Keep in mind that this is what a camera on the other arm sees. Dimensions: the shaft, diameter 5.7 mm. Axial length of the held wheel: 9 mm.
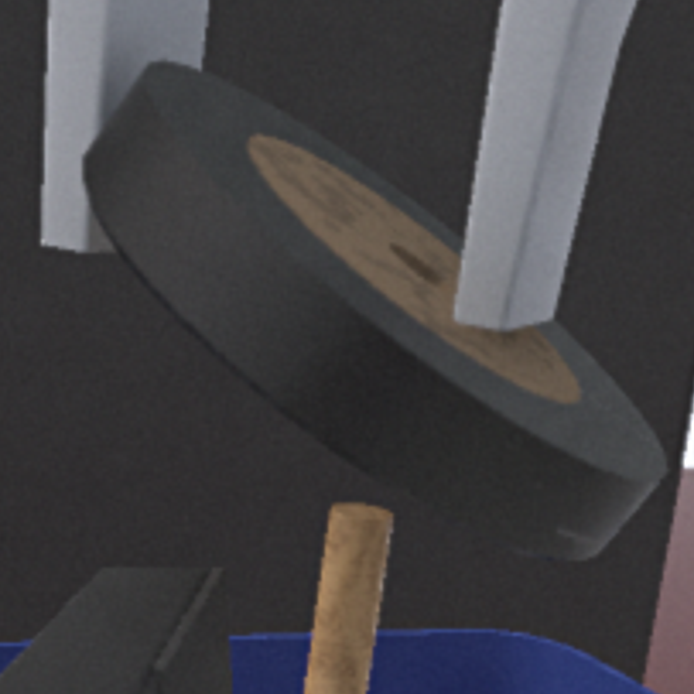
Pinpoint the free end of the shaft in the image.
(362, 511)
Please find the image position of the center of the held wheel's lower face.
(354, 352)
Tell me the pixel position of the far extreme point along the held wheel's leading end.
(383, 293)
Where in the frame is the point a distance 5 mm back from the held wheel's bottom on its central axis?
(390, 306)
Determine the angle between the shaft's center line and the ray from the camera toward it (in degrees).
78°
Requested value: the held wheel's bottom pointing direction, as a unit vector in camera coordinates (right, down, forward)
[-0.63, 0.75, 0.23]
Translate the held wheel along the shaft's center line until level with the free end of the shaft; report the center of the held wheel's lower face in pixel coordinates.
(328, 530)
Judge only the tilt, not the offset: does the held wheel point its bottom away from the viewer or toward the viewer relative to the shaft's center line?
away
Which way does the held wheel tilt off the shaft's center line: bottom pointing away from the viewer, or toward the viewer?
away
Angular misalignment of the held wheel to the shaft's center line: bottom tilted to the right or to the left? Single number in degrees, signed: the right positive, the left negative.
-29
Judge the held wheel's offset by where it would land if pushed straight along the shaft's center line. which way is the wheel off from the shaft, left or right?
left
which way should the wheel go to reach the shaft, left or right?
right
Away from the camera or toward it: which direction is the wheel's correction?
Away from the camera.
